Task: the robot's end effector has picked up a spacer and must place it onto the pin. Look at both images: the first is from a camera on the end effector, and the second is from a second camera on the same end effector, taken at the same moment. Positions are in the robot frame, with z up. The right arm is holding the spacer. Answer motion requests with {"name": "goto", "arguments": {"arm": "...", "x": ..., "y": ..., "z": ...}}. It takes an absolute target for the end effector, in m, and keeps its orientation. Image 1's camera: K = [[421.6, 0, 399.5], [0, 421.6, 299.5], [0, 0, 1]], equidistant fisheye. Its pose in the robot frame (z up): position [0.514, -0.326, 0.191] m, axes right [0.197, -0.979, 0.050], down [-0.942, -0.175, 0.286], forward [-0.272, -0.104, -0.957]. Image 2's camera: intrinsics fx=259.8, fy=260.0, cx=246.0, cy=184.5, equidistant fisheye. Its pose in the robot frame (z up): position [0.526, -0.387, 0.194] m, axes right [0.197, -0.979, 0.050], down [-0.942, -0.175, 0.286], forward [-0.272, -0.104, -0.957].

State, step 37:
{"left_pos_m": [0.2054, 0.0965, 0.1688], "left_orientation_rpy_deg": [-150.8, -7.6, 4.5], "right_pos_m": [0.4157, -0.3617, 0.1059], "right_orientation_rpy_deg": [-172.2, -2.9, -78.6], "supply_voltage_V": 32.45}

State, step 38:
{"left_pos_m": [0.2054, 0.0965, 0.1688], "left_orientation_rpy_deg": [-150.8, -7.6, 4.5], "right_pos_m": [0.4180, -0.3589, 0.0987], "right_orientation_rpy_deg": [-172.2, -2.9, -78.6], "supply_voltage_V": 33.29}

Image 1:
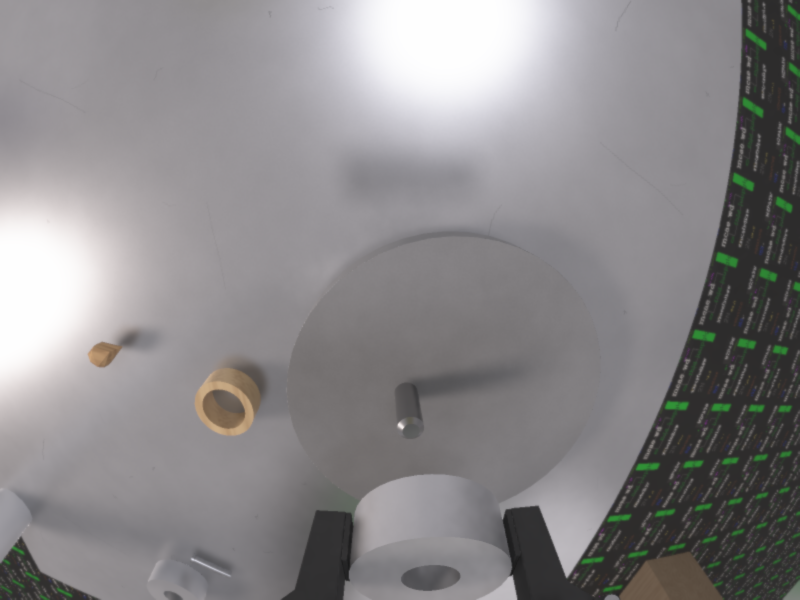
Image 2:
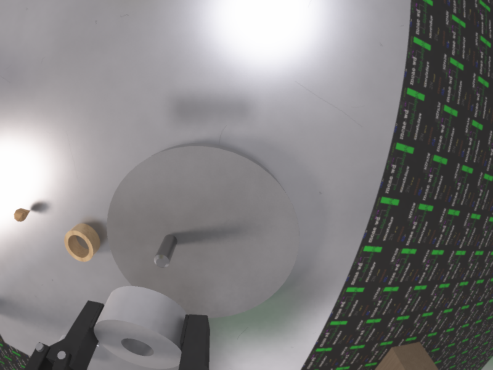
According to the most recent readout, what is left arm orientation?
[-150.8, -7.6, 4.5]
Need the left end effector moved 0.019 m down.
{"name": "goto", "arguments": {"arm": "left", "x": 0.2054, "y": 0.0965, "z": 0.1498}}
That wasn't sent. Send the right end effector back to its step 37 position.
{"name": "goto", "arguments": {"arm": "right", "x": 0.4157, "y": -0.3617, "z": 0.1059}}
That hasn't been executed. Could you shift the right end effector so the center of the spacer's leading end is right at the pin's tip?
{"name": "goto", "arguments": {"arm": "right", "x": 0.4227, "y": -0.3559, "z": 0.0538}}
